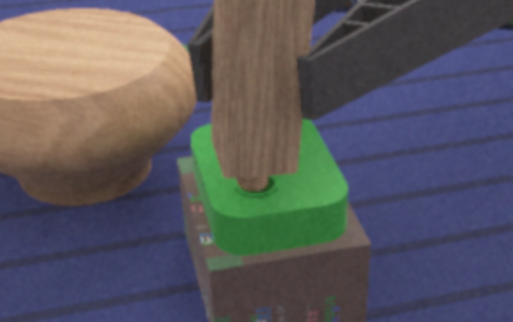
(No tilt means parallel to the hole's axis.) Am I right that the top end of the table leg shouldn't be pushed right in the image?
Yes
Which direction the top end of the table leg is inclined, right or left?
It is inclined to the right.
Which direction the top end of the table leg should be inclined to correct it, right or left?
It should be inclined to the left.
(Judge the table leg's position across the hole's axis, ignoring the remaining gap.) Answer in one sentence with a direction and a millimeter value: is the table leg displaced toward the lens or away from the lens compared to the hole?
It is displaced 2 mm toward the lens.
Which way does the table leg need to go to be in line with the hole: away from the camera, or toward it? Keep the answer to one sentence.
It needs to go away from the camera.
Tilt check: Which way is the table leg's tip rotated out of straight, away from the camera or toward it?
The tip is rotated 3° away from the camera.
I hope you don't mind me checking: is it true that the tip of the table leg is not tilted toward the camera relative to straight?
Yes
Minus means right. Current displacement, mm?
1 mm
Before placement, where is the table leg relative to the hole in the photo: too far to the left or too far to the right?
It's too far to the left.
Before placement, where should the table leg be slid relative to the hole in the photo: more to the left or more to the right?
It should be slid more to the right.
